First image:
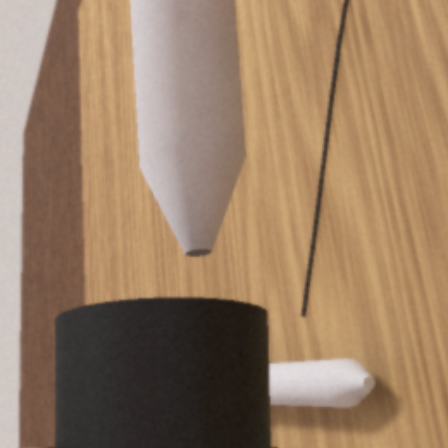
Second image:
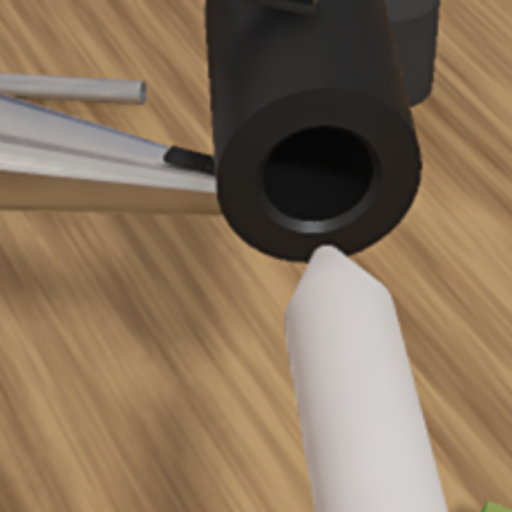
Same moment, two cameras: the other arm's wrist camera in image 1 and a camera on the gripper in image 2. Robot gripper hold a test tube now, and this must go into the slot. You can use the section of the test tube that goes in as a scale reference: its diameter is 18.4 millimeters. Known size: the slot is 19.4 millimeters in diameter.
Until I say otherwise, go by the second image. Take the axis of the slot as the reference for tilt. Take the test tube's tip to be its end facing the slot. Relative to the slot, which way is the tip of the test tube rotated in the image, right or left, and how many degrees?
Left, 2 degrees

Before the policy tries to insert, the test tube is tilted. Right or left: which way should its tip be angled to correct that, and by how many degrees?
Right, 2 degrees

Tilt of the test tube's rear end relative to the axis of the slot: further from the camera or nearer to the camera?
Nearer

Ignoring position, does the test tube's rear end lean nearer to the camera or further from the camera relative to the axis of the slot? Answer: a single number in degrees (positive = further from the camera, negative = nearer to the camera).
-2

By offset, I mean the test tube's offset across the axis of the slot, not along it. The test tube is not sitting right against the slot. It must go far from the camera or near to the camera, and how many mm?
Near to the camera, by 7.1 mm.

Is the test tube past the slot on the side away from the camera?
Yes
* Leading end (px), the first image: (198, 252)
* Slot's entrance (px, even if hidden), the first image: (159, 318)
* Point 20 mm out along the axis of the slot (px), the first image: (157, 205)
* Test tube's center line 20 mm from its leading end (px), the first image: (191, 142)
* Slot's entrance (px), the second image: (318, 181)
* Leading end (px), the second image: (325, 256)
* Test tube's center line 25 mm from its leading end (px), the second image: (346, 351)
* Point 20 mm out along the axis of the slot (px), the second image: (329, 254)
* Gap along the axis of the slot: 11.7 mm
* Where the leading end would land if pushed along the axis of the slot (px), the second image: (319, 214)
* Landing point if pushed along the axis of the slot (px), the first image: (199, 319)

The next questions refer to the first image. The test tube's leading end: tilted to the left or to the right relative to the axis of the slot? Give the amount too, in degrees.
Right, 2°
